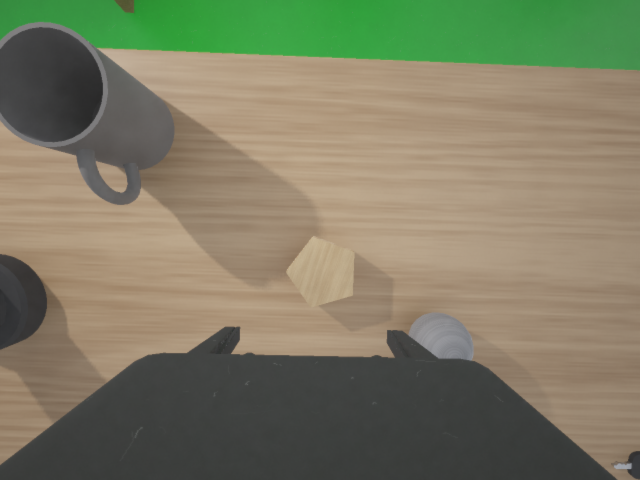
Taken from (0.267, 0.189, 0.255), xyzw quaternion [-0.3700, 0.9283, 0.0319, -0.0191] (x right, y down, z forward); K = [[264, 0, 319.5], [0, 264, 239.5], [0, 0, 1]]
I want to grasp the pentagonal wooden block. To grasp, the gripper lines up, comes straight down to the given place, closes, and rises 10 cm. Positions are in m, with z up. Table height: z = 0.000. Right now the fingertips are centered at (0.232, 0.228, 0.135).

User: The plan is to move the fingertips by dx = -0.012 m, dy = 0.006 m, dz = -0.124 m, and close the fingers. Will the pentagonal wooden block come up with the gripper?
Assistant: Yes
